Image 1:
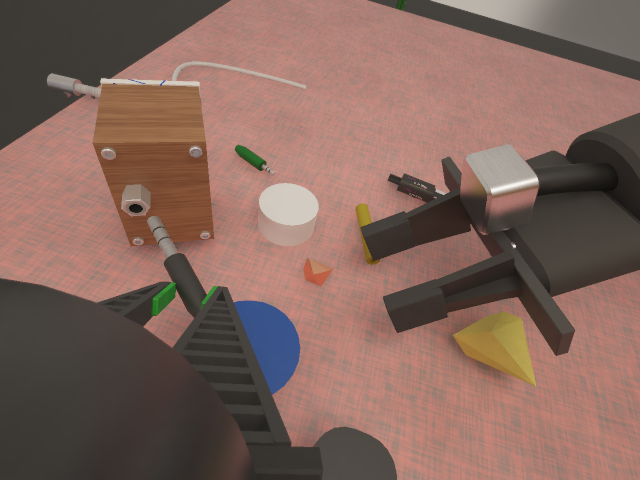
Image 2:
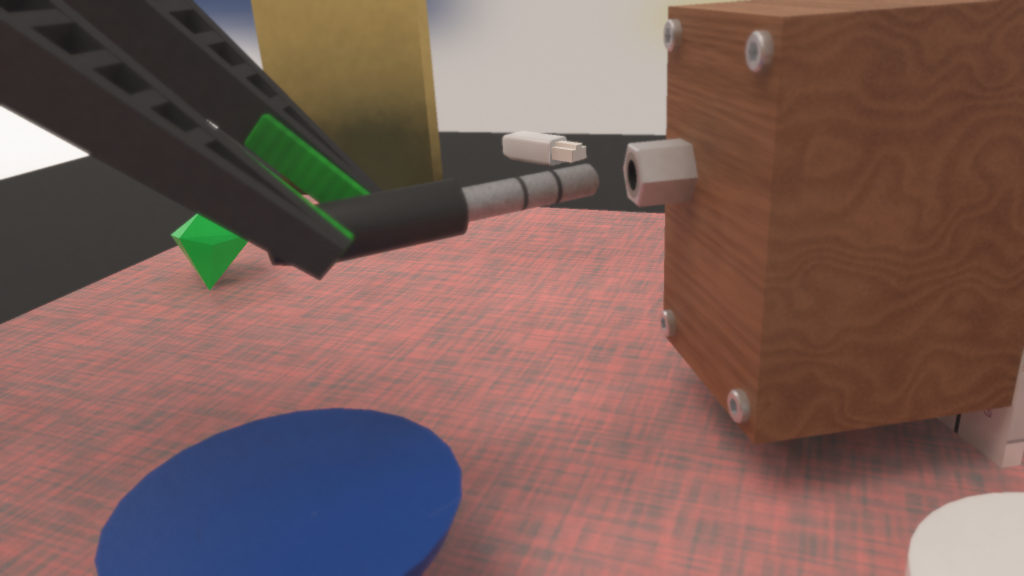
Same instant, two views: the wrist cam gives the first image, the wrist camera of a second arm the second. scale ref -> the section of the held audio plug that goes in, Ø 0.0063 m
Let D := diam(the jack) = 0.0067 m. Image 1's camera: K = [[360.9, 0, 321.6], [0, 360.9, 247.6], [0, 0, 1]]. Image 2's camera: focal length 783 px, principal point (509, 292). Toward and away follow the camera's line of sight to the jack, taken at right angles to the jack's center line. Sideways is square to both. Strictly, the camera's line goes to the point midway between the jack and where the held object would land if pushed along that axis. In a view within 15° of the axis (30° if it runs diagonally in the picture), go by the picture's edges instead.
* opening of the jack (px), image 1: (135, 208)
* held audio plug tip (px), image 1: (152, 219)
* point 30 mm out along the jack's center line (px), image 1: (133, 252)
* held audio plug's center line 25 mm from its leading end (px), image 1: (171, 253)
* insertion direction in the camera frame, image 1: [-0.27, -0.77, 0.57]
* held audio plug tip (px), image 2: (592, 178)
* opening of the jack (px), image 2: (632, 175)
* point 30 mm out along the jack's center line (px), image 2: (492, 189)
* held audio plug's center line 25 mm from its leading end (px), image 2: (480, 201)
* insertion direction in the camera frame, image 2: [0.99, -0.12, 0.13]
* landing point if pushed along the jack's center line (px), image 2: (645, 173)
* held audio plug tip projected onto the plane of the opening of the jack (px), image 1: (152, 204)
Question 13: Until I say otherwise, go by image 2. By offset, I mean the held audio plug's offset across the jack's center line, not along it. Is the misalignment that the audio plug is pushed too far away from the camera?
No
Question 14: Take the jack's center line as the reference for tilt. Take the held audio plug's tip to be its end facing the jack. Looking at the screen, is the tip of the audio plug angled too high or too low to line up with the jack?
Too high
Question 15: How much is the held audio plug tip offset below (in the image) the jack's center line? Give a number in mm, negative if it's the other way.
0.0
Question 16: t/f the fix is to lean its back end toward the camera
false
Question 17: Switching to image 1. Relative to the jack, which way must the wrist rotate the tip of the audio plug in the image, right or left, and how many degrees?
Right, 19 degrees
